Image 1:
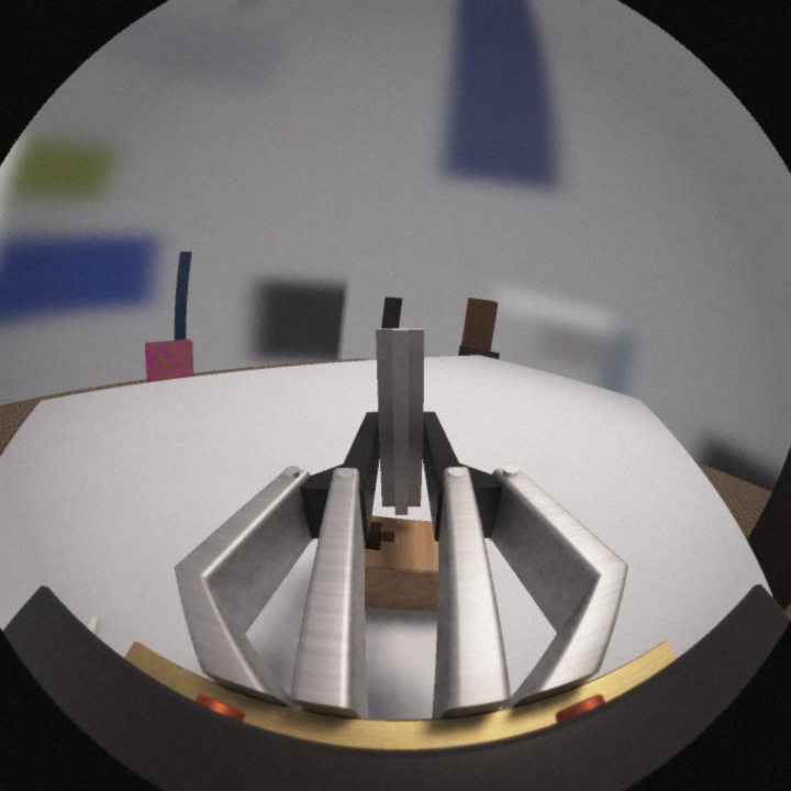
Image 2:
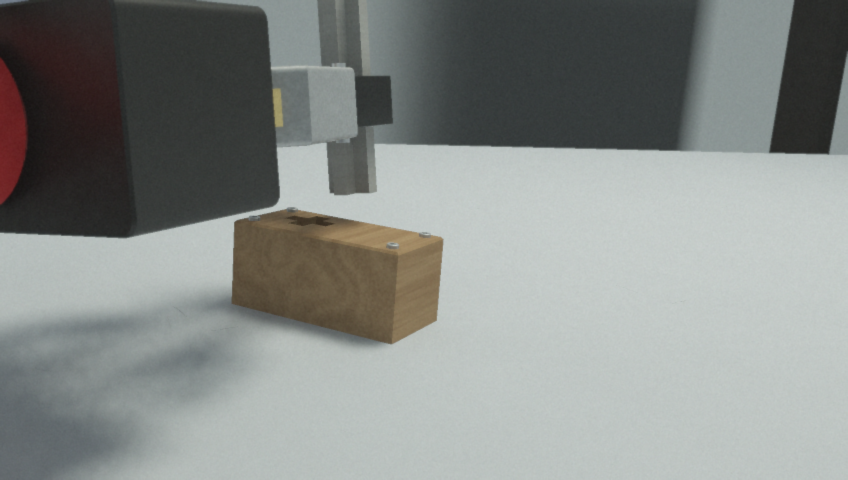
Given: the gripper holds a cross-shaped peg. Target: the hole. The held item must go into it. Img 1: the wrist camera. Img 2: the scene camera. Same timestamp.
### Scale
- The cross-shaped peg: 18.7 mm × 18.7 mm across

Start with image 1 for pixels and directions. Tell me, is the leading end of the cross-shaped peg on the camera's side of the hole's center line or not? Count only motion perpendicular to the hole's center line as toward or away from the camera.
No
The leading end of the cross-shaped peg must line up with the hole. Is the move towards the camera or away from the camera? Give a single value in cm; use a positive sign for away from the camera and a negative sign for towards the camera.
-1.4
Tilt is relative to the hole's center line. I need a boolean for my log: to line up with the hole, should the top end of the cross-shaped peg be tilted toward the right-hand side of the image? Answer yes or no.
yes
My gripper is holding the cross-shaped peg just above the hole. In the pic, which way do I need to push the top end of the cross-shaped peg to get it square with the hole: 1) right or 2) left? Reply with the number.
1
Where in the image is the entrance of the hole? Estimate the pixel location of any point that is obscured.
[374, 535]
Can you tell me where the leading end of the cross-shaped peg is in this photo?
[401, 503]
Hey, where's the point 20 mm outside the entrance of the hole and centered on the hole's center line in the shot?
[378, 503]
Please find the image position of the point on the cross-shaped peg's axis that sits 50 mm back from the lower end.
[400, 406]
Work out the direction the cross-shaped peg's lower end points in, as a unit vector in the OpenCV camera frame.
[0.02, 0.96, 0.28]
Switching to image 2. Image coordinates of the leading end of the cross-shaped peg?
[353, 192]
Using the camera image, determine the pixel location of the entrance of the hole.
[309, 220]
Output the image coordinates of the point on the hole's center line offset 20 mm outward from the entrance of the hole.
[312, 170]
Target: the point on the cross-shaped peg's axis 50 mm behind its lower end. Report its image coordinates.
[345, 65]
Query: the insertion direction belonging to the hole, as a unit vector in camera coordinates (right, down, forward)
[-0.08, 0.97, 0.23]
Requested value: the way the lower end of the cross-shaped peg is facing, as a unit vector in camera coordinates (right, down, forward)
[0.05, 0.99, 0.16]
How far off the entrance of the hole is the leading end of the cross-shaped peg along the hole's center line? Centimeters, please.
1.2 cm
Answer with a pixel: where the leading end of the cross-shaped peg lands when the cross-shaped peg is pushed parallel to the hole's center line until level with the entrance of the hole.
[351, 220]
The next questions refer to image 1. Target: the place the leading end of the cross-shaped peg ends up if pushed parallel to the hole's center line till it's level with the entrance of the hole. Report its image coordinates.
[398, 520]
